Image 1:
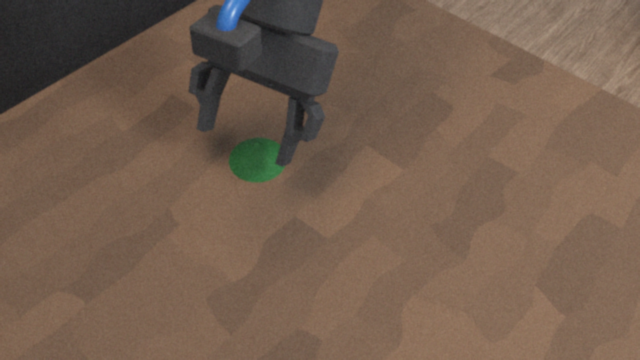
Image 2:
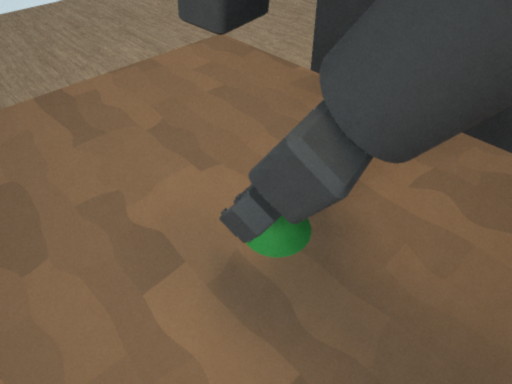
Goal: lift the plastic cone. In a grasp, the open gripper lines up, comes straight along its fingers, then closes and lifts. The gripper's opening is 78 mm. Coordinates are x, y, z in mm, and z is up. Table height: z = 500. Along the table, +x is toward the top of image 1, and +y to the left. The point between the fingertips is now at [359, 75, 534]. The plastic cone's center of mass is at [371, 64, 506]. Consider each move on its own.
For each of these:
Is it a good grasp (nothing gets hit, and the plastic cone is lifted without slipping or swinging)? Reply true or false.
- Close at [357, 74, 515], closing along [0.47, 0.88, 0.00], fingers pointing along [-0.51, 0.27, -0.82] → false
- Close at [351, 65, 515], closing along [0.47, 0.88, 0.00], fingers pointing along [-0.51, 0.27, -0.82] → false
